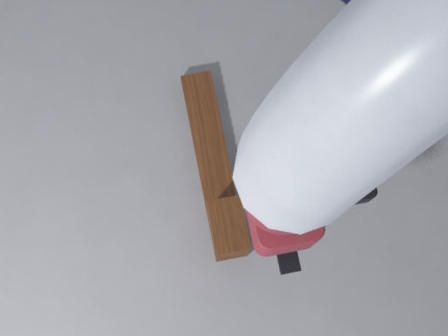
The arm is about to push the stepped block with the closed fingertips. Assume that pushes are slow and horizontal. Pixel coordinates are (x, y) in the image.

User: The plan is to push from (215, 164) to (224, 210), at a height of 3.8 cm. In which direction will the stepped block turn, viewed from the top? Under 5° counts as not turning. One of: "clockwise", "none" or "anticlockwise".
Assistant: none
